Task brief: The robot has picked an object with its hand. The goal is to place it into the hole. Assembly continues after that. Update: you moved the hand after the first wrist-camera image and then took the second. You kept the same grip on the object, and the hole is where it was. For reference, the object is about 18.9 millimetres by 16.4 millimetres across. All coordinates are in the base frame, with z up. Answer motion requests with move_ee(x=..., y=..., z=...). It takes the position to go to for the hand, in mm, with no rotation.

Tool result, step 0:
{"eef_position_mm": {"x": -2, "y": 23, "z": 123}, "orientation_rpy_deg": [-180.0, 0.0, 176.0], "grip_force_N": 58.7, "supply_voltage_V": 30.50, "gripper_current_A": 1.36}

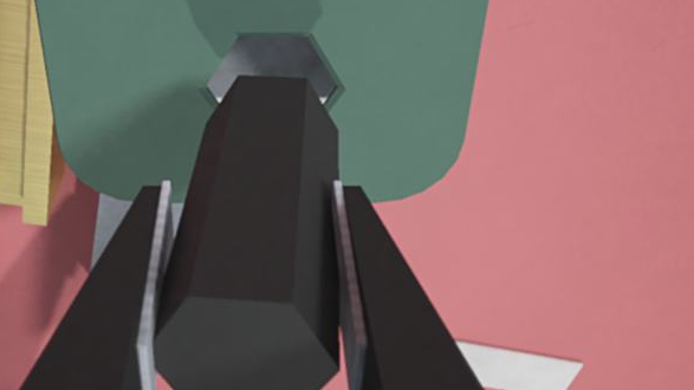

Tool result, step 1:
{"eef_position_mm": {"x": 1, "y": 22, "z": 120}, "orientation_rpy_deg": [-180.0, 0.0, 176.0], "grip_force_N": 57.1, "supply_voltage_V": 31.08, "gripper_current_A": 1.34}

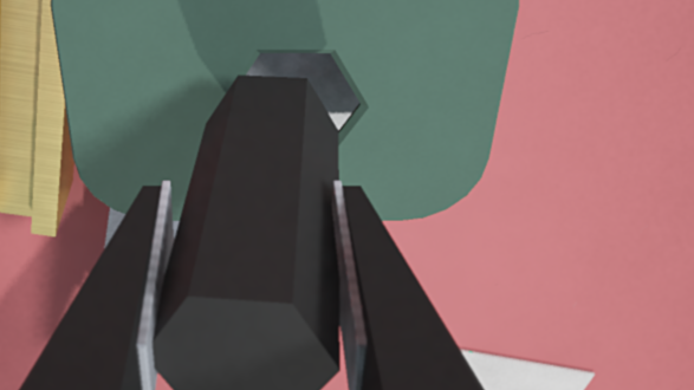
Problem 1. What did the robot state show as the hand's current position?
{"x": 1, "y": 22, "z": 120}
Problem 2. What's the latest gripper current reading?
1.34 A
